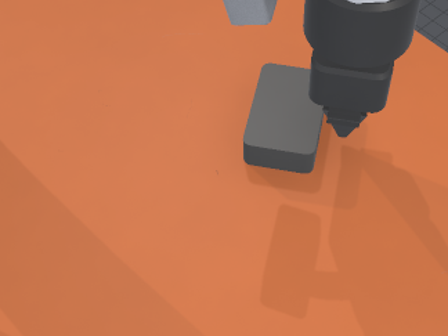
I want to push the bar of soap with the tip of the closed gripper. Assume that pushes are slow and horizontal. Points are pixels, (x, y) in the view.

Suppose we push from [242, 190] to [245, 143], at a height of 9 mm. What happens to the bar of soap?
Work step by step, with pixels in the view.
In the view, it goes mostly up.
The center of mass is at [287, 116].
The push's line passes left of the center of mass.
Pushing up, left of the center of mass, turns it clockwise.
Answer: It slides, and turns clockwise by about 15° (seen from above).
